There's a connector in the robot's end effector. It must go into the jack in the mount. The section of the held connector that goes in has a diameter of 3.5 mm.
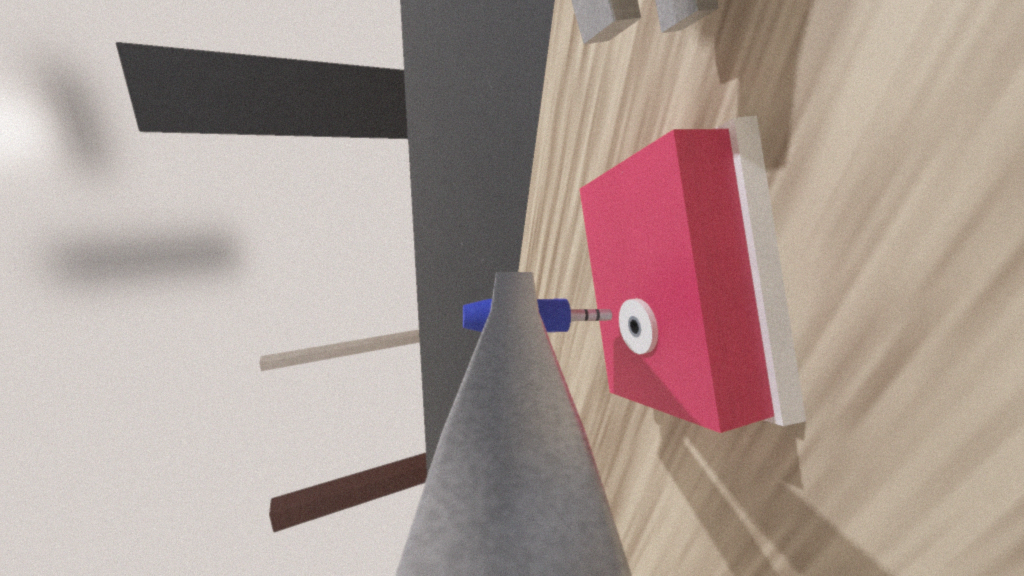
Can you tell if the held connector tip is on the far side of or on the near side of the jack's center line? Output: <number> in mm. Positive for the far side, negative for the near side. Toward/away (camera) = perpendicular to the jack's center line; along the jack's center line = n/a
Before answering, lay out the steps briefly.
Tip at (611, 314), jack at (634, 326)
Gap along the axis ≈ 1.6 mm
Pushed straight in, it lands at (615, 313)
Its miss has a component of 15.6 px to the far side
Scale that way ≈ 1.9 px/mm
Offset = 15.6 / 1.9 = 8.2 mm
=> 8.2
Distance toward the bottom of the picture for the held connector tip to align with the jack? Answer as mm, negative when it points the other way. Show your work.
Tip at (611, 314), jack at (634, 326)
Gap along the axis ≈ 1.6 mm
Pushed straight in, it lands at (615, 313)
Its miss has a component of 15.9 px toward the top of the picture
Scale that way ≈ 3.51 px/mm
Offset = 15.9 / 3.51 = 4.5 mm
=> 4.5
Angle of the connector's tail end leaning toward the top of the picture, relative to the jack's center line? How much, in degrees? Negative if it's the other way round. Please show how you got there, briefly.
Tip at (611, 314)
30 mm back along its center line: (511, 315)
If it were straight, that would be at (515, 331)
The difference has a component of 16.6 px toward the top of the picture
At about 3.61 px/mm, that's 16.6 / 3.61 = 4.6 mm
Its tail end leans asin(4.6 / 30) = 9° that way, so its tip points toward the bottom of the picture
=> 9
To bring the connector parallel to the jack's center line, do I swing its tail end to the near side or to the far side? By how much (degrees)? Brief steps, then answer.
If it were straight, the connector would be seen about 60° from end-on
It's seen about 66° from end-on
Its tail end leans 66 - 60 = 6° to the far side, so its tip points to the near side
=> 6 degrees to the near side
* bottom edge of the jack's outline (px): (636, 333)
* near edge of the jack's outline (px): (638, 326)
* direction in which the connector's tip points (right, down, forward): [0.98, 0.00, 0.19]
